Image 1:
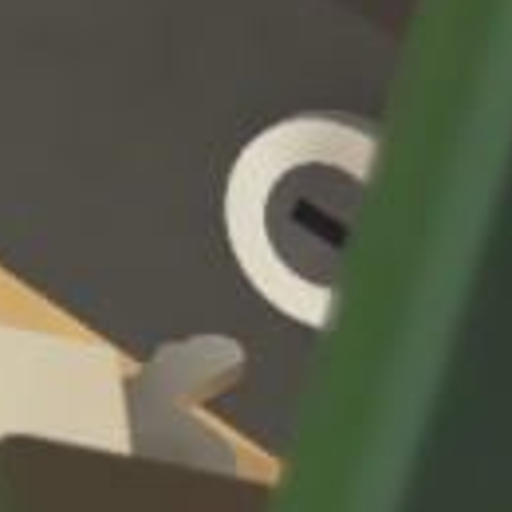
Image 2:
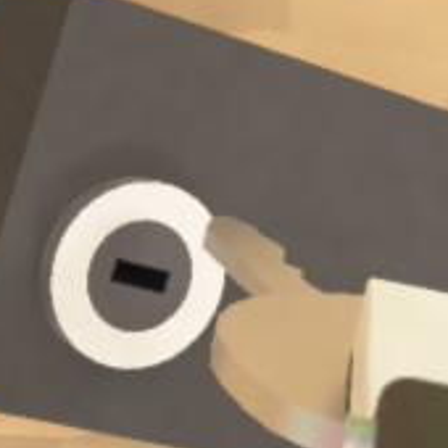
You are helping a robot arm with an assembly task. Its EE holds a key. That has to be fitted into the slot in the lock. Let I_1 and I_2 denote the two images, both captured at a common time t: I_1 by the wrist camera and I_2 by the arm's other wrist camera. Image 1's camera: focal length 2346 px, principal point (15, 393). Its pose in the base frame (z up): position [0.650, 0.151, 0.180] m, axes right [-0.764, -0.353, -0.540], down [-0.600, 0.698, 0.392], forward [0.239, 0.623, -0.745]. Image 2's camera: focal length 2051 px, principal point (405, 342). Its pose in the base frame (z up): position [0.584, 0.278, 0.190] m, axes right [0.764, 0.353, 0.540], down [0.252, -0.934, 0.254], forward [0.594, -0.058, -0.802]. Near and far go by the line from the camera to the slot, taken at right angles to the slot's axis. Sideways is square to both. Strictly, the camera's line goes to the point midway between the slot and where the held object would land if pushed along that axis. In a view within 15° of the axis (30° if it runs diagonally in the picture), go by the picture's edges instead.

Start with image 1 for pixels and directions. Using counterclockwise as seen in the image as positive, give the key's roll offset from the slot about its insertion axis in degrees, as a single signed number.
13

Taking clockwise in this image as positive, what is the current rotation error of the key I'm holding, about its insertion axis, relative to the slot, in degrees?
-13°

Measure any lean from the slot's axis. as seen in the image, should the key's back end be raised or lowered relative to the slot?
it should be lowered.

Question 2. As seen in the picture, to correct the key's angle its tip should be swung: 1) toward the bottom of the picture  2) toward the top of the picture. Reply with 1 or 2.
2

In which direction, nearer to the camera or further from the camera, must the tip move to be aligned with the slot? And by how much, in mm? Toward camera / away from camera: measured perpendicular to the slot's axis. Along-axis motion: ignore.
Nearer, 7.7 mm

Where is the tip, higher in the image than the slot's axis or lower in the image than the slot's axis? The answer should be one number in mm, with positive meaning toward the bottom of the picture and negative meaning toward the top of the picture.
3.2

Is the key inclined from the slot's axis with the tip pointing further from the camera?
Yes

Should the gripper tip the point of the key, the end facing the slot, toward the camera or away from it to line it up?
Toward the camera
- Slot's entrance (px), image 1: (324, 226)
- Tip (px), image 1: (225, 349)
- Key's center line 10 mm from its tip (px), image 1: (177, 375)
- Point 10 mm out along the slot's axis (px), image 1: (273, 265)
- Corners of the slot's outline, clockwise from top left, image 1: (299, 195), (359, 235), (348, 256), (289, 217)
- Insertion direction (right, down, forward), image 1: [0.54, -0.39, 0.74]
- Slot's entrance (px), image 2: (140, 276)
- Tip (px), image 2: (219, 225)
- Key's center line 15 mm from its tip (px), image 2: (285, 288)
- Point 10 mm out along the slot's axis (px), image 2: (183, 298)
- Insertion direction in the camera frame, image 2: [-0.54, -0.25, 0.80]
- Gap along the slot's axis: 12.7 mm
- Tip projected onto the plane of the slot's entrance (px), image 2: (162, 200)
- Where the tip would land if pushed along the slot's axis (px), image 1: (290, 297)
